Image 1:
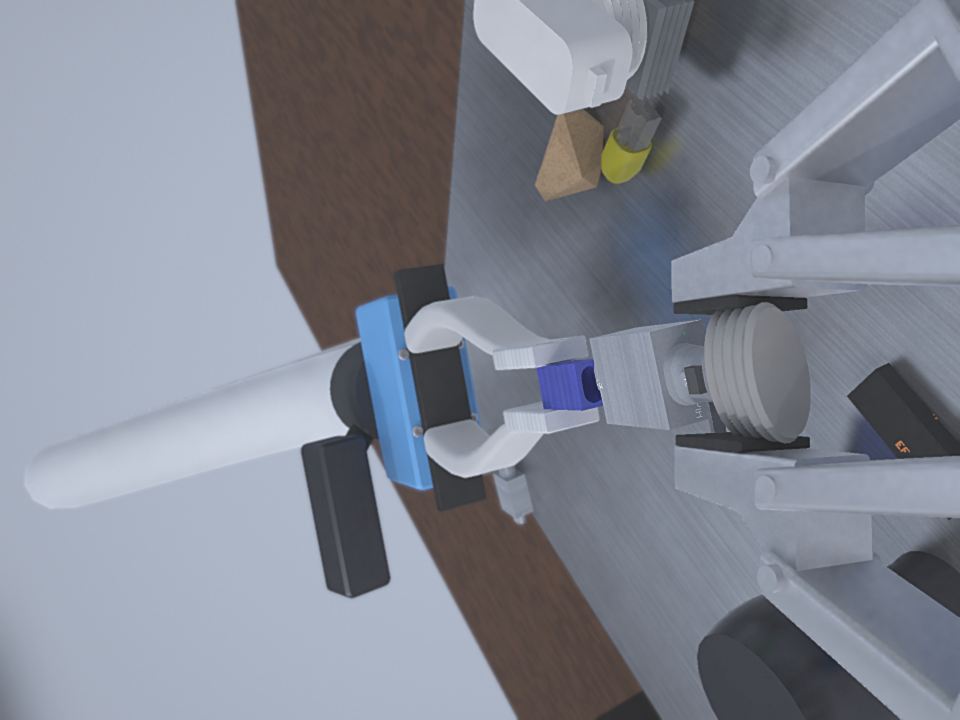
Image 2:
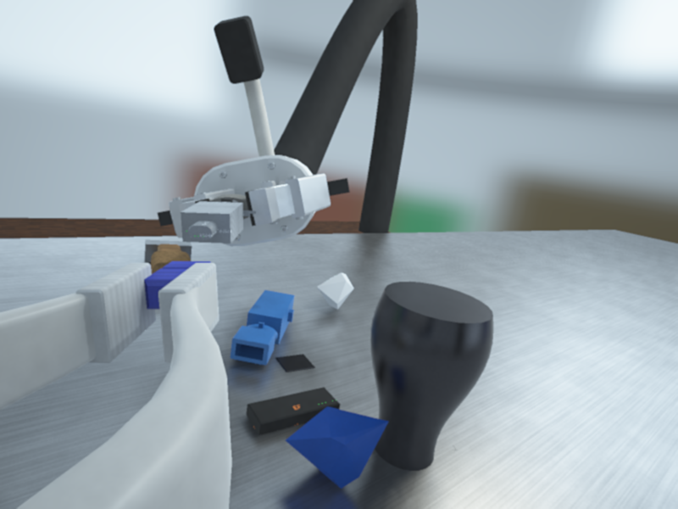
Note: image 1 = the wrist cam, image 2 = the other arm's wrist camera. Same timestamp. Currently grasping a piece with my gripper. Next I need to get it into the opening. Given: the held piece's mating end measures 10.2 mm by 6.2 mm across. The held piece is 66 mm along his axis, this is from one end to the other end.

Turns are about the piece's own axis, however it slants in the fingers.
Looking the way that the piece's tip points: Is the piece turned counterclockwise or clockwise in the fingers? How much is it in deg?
Counterclockwise, 12°

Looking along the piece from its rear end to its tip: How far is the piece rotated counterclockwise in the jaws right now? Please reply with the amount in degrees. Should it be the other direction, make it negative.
12

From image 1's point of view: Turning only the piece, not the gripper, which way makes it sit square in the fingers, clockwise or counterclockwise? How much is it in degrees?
Clockwise, 12°
